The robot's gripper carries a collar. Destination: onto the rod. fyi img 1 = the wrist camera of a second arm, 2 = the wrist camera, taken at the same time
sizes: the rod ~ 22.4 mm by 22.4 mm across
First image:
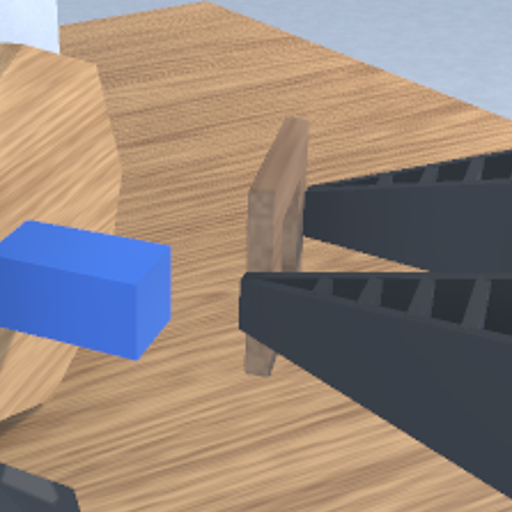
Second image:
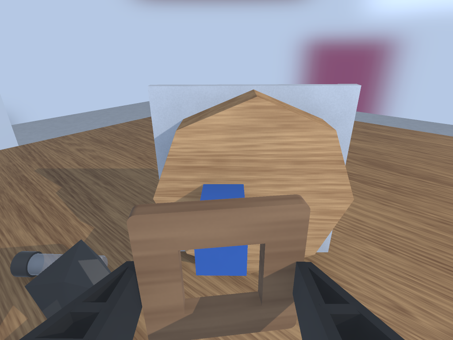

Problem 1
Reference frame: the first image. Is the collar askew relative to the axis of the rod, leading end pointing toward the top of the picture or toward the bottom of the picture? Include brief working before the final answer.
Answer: Leading end at (266, 243)
10 mm back along its center line: (309, 246)
If it were straight, that would be at (308, 250)
The difference has a component of 4.2 px toward the top of the picture
At about 4.41 px/mm, that's 4.2 / 4.41 = 1.0 mm
Its back end leans asin(1.0 / 10) = 6° that way, so its leading end points toward the bottom of the picture
Final answer: Down

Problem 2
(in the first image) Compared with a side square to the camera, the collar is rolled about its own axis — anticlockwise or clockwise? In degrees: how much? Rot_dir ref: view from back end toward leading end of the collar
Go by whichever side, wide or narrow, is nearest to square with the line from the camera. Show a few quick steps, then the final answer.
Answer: Across its leading end, its midline runs from (263, 326) to (268, 150)
Square to the camera, that would run from (255, 340) to (276, 143)
So it's rolled about 27° anticlockwise
Final answer: Anticlockwise, 27 degrees

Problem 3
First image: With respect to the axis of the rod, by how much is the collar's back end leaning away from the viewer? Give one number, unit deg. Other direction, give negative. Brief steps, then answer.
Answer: If it were straight, the collar would be seen about 76° from end-on
It's seen about 81° from end-on
Its back end leans 81 - 76 = 5° away from the viewer, so its leading end points toward the viewer
Final answer: 5

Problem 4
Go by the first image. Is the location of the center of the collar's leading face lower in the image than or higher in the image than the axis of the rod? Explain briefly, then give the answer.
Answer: Leading end at (266, 243), rod at (154, 303)
Gap along the axis ≈ 27.8 mm
Pushed straight on, it lands at (156, 224)
Its miss has a component of 77.6 px toward the top of the picture
Scale that way ≈ 3.97 px/mm
Offset = 77.6 / 3.97 = 19.5 mm
Final answer: Higher

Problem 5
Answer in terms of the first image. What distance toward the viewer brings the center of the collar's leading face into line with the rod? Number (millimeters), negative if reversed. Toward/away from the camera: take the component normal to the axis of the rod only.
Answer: -9.9

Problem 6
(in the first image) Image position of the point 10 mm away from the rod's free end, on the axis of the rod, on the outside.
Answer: (190, 310)

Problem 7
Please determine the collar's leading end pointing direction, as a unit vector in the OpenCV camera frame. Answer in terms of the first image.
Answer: [-0.92, -0.12, 0.37]

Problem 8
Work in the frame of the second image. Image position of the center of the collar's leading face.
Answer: (221, 266)

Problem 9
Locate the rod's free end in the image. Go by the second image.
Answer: (220, 256)

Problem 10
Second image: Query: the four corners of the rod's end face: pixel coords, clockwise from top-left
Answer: (193, 234), (248, 235), (246, 275), (196, 275)

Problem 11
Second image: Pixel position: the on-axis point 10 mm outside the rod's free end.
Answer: (220, 274)

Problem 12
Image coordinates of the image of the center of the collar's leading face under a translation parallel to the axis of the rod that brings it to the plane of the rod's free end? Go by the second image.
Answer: (223, 213)

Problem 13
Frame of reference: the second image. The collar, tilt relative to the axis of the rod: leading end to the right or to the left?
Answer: Left

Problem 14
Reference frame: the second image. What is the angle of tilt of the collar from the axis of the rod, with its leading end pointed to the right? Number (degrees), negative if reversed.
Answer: -7
